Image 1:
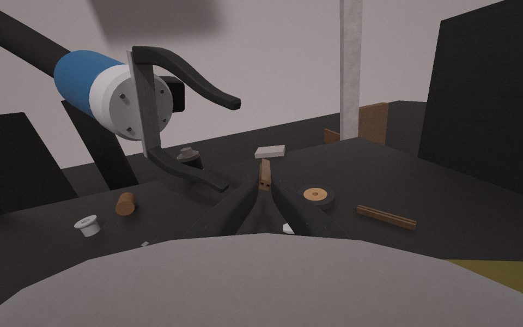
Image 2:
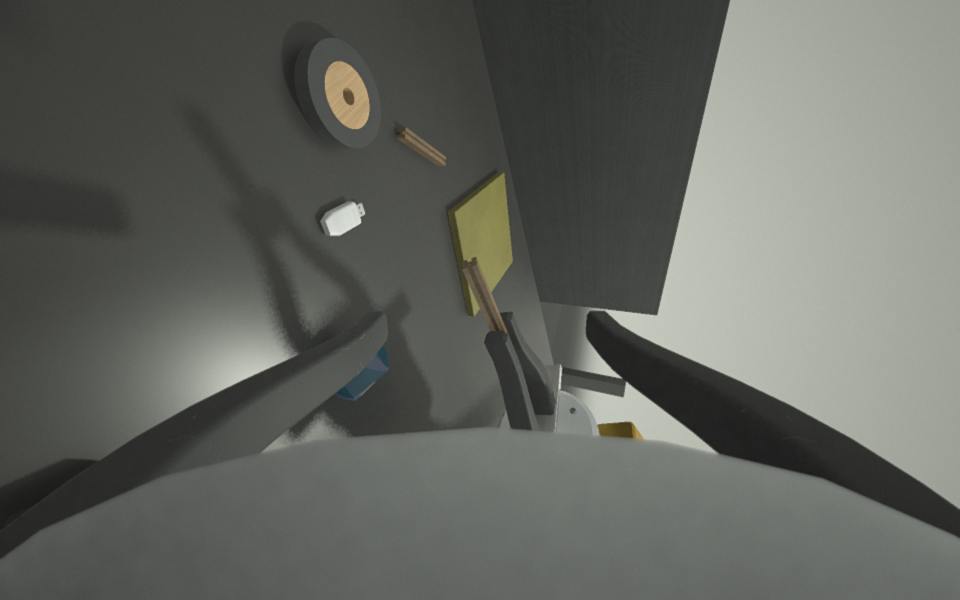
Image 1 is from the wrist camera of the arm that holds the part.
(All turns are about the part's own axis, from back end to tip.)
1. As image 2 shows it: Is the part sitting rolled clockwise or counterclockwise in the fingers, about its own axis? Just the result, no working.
counterclockwise
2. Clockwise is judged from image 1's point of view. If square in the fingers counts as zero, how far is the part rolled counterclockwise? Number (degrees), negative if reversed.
-18.1
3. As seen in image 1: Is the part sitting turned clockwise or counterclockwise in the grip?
clockwise
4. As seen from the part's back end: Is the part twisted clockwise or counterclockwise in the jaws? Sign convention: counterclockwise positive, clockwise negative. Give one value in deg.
-18.1
